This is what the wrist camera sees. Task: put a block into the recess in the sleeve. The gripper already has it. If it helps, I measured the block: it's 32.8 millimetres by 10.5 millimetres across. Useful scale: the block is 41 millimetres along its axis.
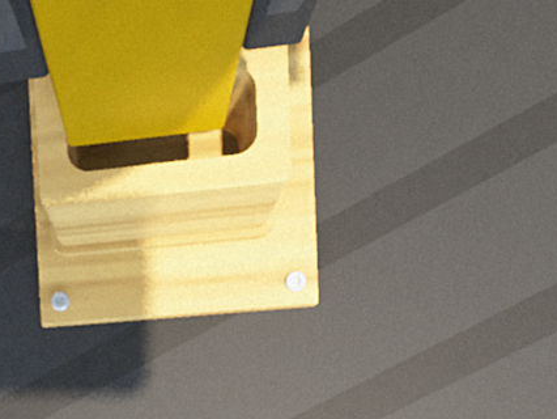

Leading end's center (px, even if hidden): [143, 113]
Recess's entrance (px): [159, 120]
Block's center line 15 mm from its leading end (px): [142, 60]
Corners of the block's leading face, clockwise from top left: [67, 99], [220, 80], [222, 128], [69, 145]
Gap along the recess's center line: 0.12 cm
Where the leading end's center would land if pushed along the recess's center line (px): [143, 117]
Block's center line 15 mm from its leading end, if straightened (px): [142, 60]

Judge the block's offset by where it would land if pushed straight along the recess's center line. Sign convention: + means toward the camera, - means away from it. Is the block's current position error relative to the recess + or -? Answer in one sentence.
The error is -.

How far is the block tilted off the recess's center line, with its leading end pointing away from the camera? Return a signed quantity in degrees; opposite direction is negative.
0

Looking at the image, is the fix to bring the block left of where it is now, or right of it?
The fix is to bring it right.

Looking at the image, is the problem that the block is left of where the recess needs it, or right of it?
It's left of it.
